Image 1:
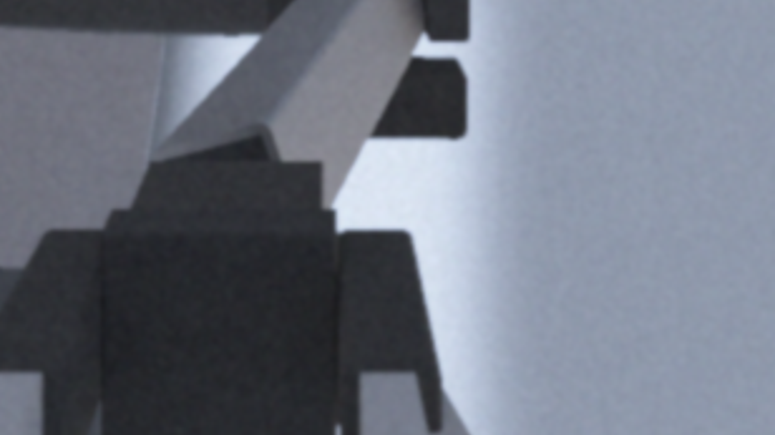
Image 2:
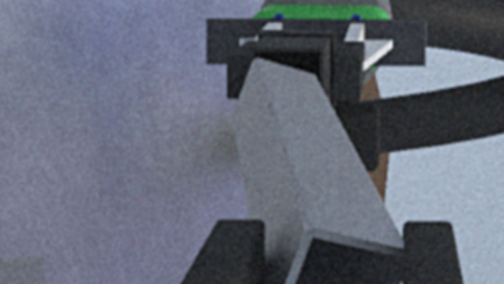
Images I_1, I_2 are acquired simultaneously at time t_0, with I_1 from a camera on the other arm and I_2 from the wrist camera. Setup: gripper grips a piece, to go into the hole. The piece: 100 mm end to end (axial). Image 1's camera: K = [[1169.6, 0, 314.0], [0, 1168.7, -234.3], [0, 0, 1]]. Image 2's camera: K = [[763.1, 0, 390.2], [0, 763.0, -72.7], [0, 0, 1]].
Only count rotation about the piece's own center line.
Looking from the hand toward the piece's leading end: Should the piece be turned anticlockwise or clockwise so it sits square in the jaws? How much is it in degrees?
21° anticlockwise
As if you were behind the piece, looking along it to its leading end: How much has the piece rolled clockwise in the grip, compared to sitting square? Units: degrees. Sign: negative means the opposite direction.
+21
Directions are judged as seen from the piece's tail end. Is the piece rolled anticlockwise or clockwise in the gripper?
clockwise
